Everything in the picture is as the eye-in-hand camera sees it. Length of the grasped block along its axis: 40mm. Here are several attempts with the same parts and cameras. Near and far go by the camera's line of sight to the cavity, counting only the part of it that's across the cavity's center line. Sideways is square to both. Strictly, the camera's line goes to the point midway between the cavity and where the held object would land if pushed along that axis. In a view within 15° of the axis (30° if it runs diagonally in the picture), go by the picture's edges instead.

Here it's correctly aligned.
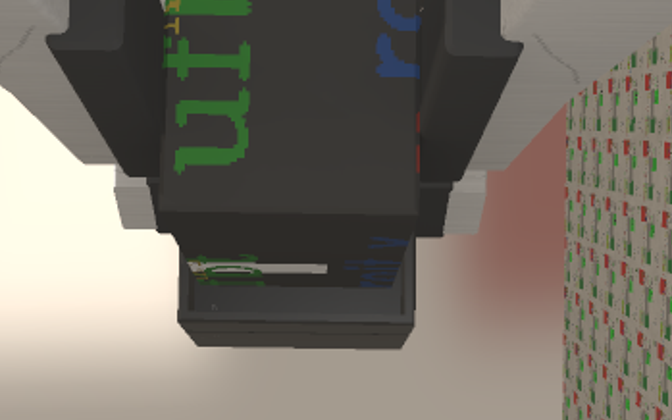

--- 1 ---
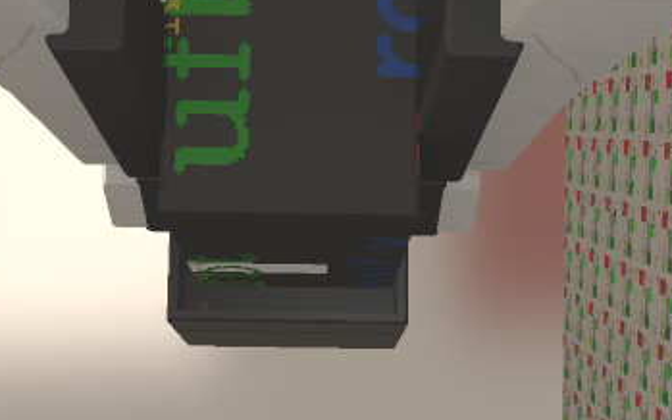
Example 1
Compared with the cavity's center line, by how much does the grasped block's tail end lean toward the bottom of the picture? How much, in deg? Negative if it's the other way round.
0
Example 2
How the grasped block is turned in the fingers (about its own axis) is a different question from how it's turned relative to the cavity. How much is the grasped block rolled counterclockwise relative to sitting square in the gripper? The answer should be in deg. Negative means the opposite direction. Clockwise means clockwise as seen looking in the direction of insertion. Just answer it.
0
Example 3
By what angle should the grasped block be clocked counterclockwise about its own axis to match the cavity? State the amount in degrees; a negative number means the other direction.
0
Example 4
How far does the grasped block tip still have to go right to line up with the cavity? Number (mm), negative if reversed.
-1
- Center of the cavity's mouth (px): (289, 203)
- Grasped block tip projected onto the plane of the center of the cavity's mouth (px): (298, 203)
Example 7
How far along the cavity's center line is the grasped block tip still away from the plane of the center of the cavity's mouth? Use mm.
Unclear when looking along the axis: about 0 to 7 mm. A side view would settle it.

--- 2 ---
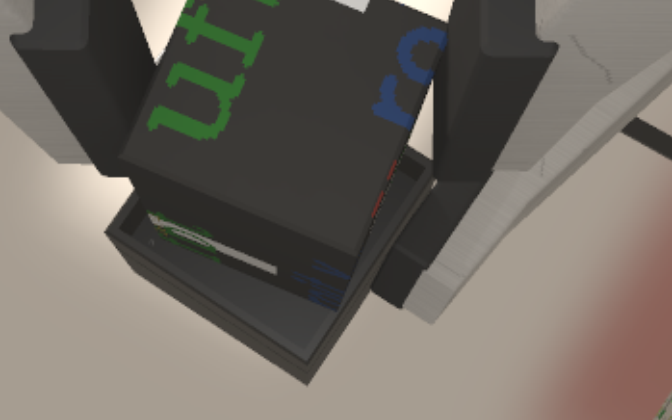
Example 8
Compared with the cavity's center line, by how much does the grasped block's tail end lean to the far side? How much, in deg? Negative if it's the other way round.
-2
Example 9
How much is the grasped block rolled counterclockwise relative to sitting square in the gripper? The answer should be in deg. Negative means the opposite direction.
-22
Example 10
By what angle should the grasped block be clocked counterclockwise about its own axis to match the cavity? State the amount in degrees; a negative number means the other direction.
-11
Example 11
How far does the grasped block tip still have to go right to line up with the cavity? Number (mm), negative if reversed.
-2
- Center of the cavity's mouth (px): (272, 197)
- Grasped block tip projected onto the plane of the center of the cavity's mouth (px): (286, 193)
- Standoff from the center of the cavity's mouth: 2 mm

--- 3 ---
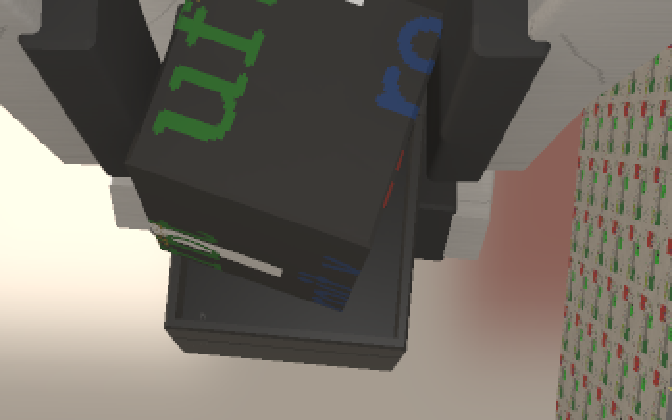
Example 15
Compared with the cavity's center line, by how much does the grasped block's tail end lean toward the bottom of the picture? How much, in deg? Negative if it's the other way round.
0
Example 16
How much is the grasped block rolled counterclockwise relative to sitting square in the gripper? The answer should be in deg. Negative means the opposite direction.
-18
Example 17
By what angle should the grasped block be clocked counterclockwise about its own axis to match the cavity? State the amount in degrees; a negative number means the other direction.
+14
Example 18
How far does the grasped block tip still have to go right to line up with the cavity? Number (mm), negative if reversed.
+2
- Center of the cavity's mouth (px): (296, 219)
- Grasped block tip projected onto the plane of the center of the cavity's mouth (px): (282, 199)
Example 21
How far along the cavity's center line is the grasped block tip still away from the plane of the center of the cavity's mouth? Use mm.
Unclear when looking along the axis: about 0 to 6 mm. A side view would settle it.

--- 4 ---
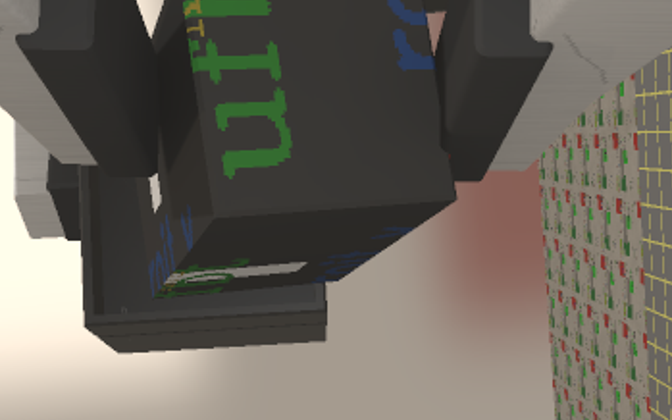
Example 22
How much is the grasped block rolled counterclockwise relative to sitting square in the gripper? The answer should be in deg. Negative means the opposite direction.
+10
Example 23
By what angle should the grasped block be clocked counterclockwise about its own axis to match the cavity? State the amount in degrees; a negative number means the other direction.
-5
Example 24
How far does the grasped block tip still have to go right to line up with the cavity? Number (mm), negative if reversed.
-4
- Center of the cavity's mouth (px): (199, 200)
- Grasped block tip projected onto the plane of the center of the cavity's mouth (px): (235, 206)
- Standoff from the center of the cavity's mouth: 4 mm

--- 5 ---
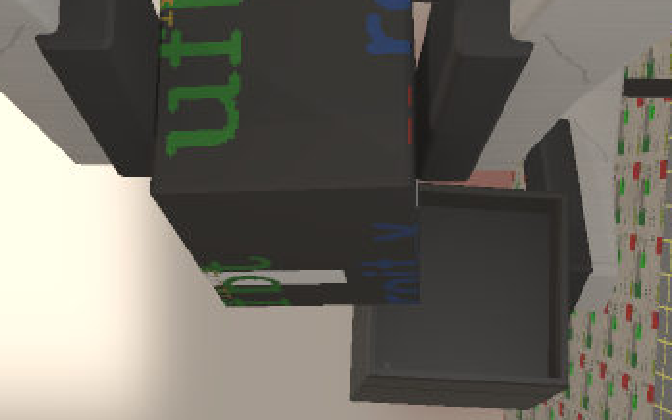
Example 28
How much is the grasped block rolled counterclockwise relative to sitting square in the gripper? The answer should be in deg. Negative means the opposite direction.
0
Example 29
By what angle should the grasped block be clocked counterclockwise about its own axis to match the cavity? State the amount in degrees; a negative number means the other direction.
-2
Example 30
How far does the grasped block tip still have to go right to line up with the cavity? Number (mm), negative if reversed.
+23
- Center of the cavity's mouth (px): (470, 282)
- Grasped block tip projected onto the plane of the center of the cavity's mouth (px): (310, 275)
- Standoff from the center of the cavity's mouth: 31 mm

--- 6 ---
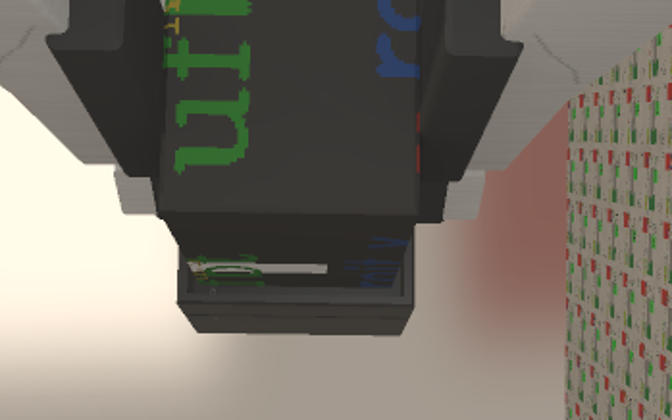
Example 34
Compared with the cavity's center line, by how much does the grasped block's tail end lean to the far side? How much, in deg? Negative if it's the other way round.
-1
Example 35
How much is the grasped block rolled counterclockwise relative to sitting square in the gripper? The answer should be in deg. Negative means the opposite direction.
0
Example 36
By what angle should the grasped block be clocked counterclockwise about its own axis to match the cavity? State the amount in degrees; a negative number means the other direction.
0
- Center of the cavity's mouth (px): (297, 188)
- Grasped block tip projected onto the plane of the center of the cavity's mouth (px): (298, 206)
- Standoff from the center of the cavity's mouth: 6 mm

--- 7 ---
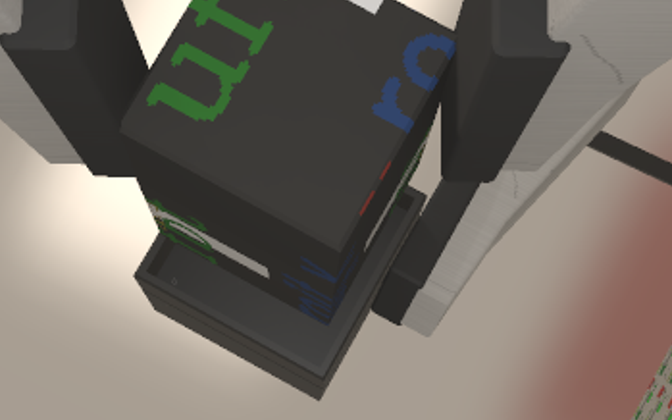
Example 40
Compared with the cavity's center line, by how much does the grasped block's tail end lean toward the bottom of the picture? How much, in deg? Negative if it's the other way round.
0
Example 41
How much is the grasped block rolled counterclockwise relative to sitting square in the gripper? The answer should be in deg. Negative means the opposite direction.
-28
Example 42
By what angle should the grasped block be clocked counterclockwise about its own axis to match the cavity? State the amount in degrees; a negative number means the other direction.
0
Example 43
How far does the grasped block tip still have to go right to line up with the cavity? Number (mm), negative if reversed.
-1
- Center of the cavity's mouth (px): (281, 234)
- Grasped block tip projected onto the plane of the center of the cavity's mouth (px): (291, 239)
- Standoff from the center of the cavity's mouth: 20 mm
